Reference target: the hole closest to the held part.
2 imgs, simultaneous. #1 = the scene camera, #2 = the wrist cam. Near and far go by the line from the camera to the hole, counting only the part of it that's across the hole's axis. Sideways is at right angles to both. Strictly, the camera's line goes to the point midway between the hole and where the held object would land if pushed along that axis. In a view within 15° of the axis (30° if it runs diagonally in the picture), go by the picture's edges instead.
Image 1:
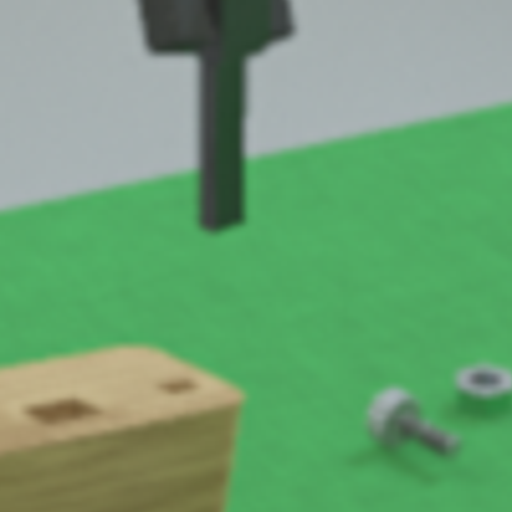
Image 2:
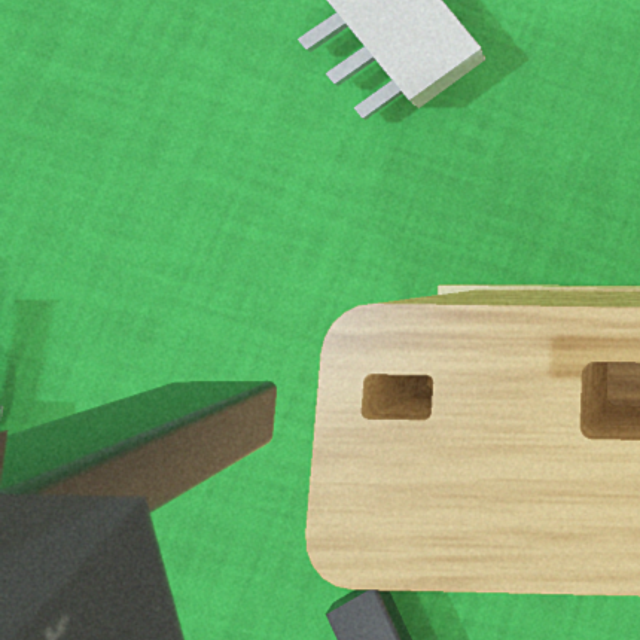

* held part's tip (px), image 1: (221, 225)
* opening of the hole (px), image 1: (179, 387)
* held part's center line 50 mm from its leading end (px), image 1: (223, 56)
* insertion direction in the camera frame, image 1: [-0.10, 0.91, 0.41]
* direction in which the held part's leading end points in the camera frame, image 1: [0.03, 0.87, 0.50]
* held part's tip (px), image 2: (219, 413)
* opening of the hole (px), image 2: (397, 396)
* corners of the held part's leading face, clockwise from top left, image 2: (166, 381), (278, 380), (272, 445), (159, 447)
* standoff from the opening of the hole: 52 mm
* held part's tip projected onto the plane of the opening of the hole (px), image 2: (395, 358)
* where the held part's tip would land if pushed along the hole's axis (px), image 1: (197, 394)
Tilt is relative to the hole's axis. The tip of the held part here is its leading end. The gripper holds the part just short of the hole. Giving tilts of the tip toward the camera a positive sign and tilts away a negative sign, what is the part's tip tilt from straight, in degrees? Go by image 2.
-9°
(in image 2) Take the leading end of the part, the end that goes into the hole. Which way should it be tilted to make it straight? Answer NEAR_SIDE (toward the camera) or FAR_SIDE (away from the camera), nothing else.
NEAR_SIDE
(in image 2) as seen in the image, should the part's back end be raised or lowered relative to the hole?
it should be raised.
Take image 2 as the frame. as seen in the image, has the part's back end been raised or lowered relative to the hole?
it's been lowered.
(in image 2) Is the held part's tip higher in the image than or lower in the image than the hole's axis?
higher
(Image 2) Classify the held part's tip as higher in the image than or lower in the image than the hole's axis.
higher
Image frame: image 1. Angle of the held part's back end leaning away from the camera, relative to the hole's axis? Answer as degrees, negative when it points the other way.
-7
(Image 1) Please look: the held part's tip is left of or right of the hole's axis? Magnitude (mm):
right, 6 mm
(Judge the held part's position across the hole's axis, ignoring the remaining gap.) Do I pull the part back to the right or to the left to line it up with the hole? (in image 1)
left
